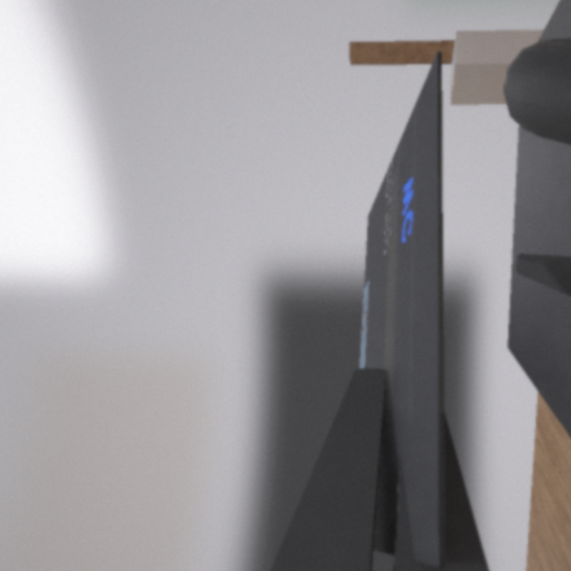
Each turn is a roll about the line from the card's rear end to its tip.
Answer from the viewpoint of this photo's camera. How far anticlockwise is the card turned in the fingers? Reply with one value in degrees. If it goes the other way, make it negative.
-15.5
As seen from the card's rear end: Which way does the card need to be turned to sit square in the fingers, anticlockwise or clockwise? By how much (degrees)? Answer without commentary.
15.5° anticlockwise
